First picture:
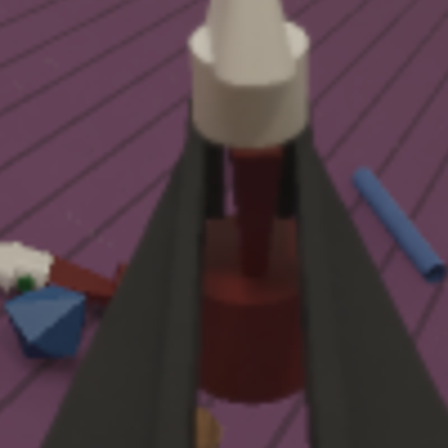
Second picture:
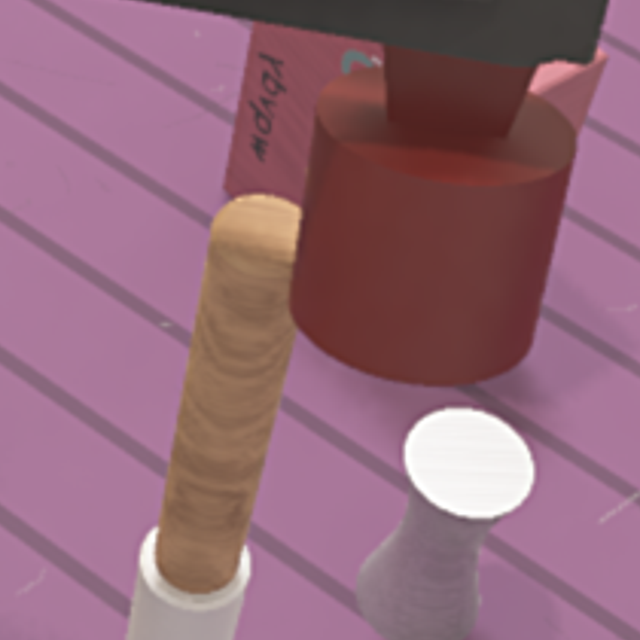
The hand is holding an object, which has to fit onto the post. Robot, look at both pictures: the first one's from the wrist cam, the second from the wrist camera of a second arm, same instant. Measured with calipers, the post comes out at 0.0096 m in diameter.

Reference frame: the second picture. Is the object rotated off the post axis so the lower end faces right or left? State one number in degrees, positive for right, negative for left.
5
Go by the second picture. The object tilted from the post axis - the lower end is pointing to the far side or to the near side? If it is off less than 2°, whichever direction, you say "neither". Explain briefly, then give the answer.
If it were straight, the object would be seen about 41° from end-on
It's seen about 58° from end-on
Its back end leans 58 - 41 = 17° to the far side, so its lower end points to the near side
Final answer: near side
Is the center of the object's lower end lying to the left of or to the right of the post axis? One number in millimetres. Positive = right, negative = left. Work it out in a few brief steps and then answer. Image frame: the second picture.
Lower end at (410, 317), post at (265, 231)
Gap along the axis ≈ 3.3 mm
Pushed straight on, it lands at (402, 341)
Its miss has a component of 160.0 px right
Scale that way ≈ 11.63 px/mm
Offset = 160.0 / 11.63 = 13.8 mm
Final answer: 13.8
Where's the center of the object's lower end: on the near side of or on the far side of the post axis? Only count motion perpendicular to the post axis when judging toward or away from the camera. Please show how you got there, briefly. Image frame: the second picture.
The second picture: lower end at (410, 317), post at (265, 231)
The first picture: lower end at (252, 356), post at (189, 422)
Let g be the gap along the axis, d the offset away from the second picture's camera, and s the offset to the right in the second picture
s ≈ 13.8 mm
In the second picture it looks -4.5 mm out along the axis: 0.67 g + 0.74 d - 0.04 s = -4.5
In the first picture it looks 12.1 mm out along the axis: 0.78 g - 0.14 d + 0.61 s = 12.1
Solving: g = 3.2 mm, d = -8.3 mm
Final answer: near side
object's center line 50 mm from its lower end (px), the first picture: (249, 49)
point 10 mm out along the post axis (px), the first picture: (210, 367)
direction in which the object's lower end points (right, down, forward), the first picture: [0.02, 0.93, 0.36]
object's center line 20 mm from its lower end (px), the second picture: (450, 103)
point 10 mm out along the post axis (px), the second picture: (282, 153)
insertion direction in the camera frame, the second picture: [-0.11, 0.65, 0.75]
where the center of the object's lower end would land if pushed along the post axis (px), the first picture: (245, 373)
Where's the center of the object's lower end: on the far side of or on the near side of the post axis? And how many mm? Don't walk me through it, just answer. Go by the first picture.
far side, 15.3 mm
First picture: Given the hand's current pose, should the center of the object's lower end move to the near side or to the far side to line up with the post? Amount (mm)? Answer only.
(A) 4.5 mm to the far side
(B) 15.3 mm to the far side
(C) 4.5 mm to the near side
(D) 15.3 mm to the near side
D
